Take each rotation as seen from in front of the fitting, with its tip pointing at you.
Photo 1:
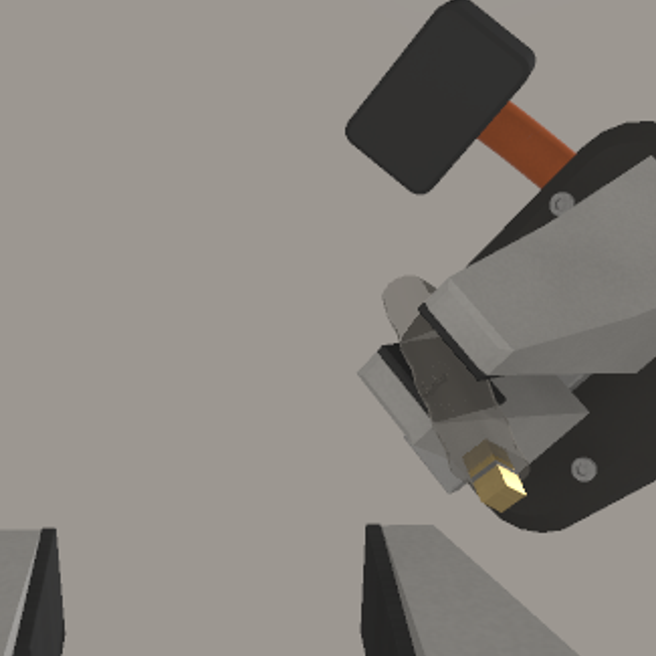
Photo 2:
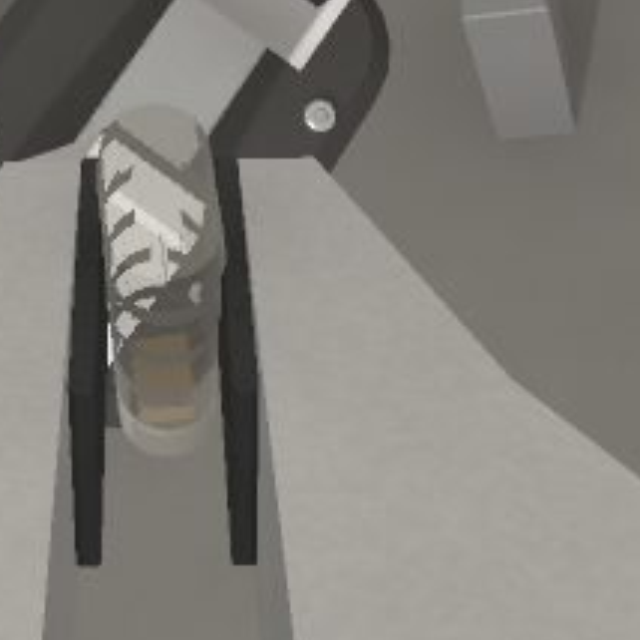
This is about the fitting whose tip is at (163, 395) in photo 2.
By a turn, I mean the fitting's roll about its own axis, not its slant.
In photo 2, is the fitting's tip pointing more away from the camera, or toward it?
Away
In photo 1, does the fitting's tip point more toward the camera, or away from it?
Toward
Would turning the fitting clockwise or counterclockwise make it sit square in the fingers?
Counterclockwise
